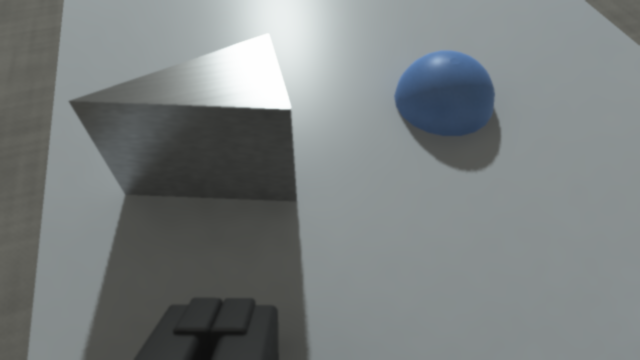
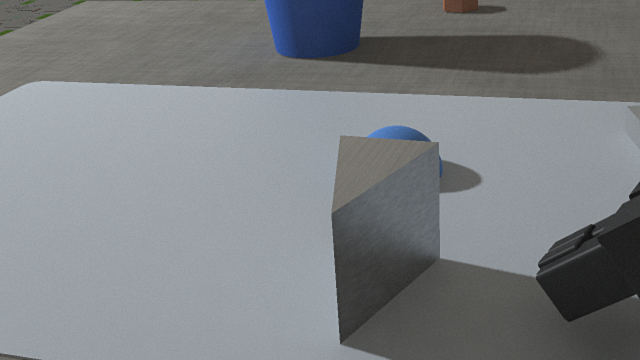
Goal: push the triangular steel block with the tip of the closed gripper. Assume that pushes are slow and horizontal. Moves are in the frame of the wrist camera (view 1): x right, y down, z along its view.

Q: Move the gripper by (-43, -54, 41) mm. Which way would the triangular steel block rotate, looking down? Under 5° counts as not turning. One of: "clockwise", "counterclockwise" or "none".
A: clockwise
